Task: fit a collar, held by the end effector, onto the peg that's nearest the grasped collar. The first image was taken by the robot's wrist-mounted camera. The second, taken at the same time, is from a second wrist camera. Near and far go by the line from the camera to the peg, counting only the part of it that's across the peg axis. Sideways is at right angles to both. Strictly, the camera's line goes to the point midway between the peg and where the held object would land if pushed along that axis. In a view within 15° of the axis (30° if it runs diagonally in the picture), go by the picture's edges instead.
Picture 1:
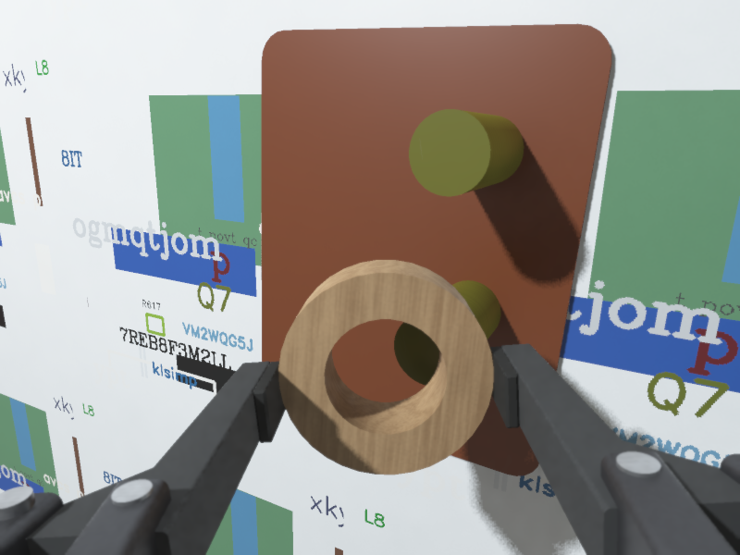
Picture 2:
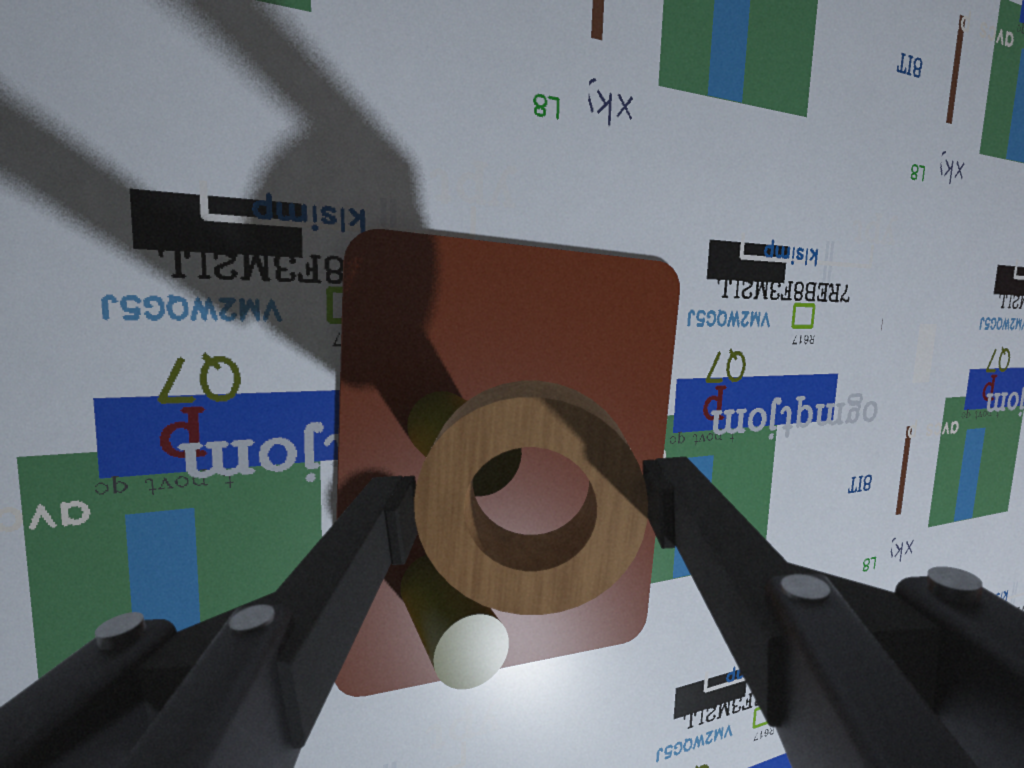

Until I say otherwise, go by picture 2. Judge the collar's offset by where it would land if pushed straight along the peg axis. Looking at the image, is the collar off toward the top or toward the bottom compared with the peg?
It's off toward the bottom of the image.
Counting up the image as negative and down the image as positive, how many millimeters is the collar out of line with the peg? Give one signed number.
+3.0 mm
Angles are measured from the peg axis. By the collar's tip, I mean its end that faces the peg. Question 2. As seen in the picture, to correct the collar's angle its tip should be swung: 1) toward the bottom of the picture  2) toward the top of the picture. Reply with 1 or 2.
1
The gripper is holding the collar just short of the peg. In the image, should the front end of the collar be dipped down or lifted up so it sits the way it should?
down
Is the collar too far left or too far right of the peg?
right
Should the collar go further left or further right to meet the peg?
left
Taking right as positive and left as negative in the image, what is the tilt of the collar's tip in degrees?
25°
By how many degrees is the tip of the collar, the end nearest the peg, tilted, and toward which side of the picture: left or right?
25° to the right
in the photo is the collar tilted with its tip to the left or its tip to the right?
right
